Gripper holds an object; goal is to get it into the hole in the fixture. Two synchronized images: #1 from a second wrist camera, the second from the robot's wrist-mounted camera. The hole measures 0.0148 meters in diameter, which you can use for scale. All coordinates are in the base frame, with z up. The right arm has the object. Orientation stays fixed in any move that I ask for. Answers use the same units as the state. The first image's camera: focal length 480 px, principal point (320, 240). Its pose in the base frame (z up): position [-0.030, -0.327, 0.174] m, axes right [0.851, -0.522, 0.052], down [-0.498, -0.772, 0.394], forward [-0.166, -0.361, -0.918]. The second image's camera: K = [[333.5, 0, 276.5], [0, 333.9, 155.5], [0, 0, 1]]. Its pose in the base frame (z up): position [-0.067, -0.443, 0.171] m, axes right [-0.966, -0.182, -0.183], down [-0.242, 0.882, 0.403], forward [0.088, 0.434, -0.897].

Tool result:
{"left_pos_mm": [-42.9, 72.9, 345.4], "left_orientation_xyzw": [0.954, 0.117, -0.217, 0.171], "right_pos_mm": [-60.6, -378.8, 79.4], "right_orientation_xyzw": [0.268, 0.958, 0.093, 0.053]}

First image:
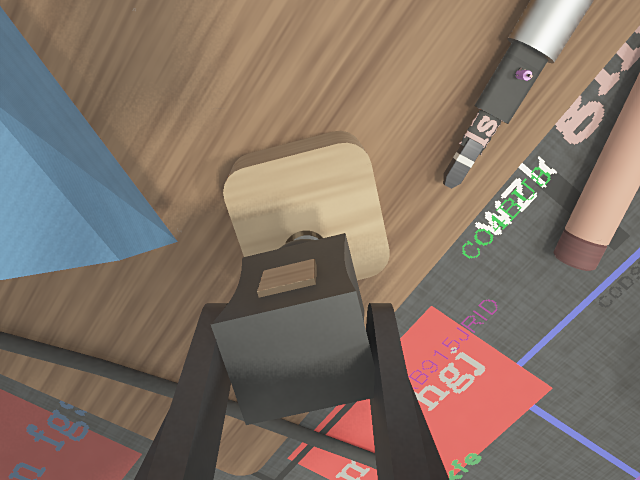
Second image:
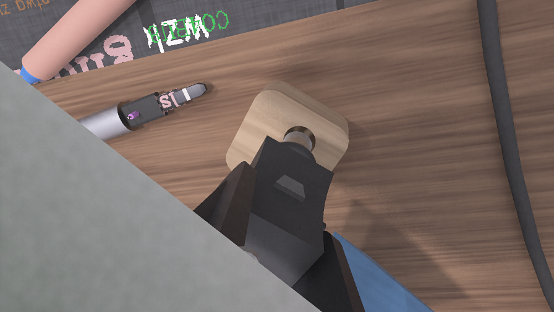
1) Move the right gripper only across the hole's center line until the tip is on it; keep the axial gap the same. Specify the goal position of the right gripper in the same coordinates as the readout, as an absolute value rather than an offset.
[-61.0, -378.9, 79.4]
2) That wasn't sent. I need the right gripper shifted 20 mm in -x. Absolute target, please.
[-80.6, -378.8, 79.4]
